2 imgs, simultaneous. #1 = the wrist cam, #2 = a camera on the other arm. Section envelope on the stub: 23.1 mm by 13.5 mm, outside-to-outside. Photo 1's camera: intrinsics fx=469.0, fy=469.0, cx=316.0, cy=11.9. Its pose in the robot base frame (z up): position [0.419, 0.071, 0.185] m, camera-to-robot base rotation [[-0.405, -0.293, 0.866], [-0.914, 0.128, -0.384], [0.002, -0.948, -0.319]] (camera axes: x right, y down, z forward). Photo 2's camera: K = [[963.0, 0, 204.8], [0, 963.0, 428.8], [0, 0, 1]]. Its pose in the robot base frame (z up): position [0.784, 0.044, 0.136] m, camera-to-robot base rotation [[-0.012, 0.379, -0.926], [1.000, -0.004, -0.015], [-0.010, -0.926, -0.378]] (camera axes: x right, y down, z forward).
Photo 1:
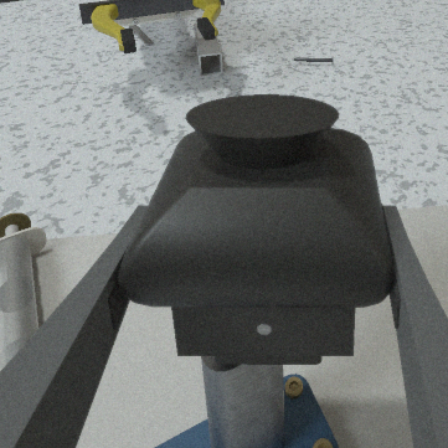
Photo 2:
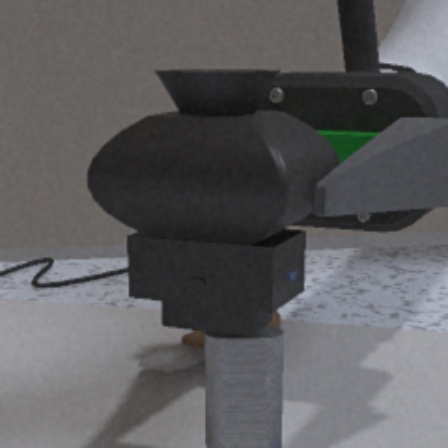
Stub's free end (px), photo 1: [242, 338]
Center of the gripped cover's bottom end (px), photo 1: [271, 331]
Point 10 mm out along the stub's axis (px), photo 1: [240, 311]
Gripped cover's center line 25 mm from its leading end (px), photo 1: [268, 261]
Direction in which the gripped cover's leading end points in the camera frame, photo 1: [0.00, 0.95, 0.32]
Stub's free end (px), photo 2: [244, 331]
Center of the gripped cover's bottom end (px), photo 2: [217, 323]
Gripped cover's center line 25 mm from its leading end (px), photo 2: [217, 237]
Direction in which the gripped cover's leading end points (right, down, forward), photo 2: [0.01, 0.93, 0.38]
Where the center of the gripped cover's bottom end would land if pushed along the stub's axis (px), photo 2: [217, 329]
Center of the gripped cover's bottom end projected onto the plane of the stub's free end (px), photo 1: [271, 335]
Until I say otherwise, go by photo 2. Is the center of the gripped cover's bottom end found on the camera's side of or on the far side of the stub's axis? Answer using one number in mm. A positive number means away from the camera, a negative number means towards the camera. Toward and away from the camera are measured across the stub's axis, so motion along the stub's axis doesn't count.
+2.6
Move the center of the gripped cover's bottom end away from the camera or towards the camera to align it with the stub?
Towards
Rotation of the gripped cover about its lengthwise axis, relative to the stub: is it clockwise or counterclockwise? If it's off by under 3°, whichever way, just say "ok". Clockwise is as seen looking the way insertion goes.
Clockwise
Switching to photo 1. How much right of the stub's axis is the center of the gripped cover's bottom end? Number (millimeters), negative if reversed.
+8.2
